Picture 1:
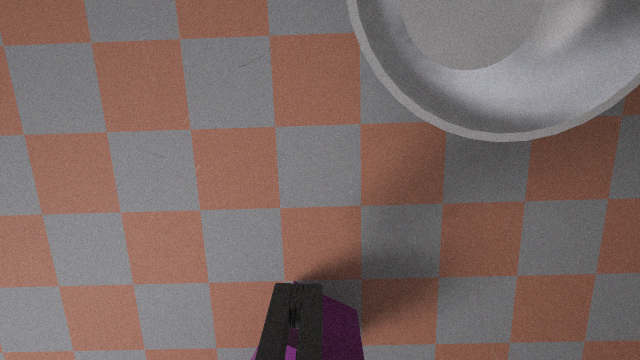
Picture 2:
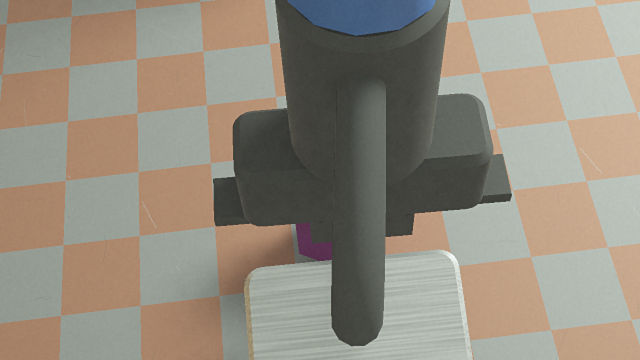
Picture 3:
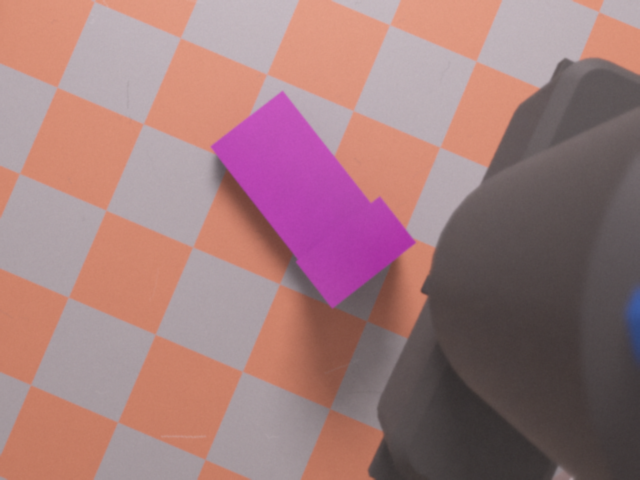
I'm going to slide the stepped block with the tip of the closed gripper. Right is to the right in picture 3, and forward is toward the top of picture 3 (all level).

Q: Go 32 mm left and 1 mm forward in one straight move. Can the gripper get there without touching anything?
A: No.
